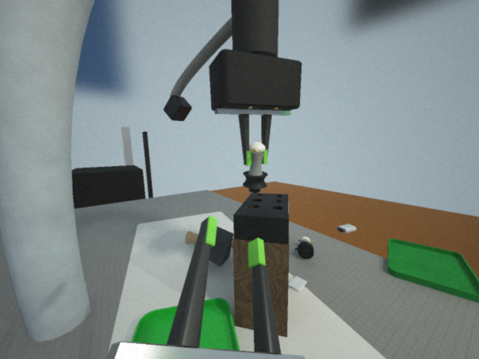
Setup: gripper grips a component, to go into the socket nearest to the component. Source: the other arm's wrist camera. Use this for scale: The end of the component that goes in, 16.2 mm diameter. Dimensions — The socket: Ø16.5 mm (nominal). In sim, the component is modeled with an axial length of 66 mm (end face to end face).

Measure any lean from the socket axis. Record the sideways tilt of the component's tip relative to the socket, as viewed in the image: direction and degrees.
Left, 3°
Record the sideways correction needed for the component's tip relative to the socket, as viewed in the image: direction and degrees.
Right, 3°
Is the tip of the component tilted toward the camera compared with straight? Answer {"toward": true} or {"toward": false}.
{"toward": false}
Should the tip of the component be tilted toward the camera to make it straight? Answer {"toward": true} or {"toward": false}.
{"toward": true}
